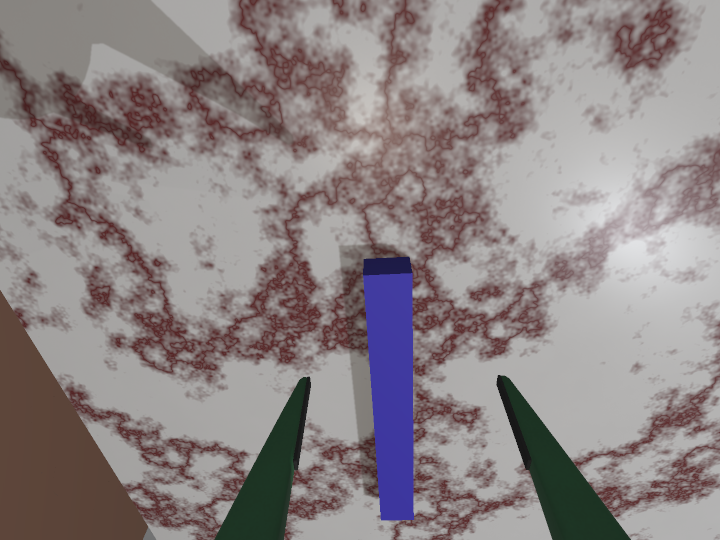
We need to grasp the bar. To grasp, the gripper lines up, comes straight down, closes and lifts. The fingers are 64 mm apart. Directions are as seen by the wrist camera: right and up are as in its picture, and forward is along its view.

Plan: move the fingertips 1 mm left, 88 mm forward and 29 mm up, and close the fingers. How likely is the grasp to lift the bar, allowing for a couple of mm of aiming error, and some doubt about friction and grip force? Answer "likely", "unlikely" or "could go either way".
could go either way

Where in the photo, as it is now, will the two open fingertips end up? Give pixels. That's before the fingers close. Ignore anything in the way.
[327, 287] and [444, 285]

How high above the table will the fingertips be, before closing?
19 mm

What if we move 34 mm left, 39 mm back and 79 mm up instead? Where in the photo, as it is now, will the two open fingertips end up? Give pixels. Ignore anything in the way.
[161, 113] and [410, 106]

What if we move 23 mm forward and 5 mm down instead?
[317, 378] and [478, 376]
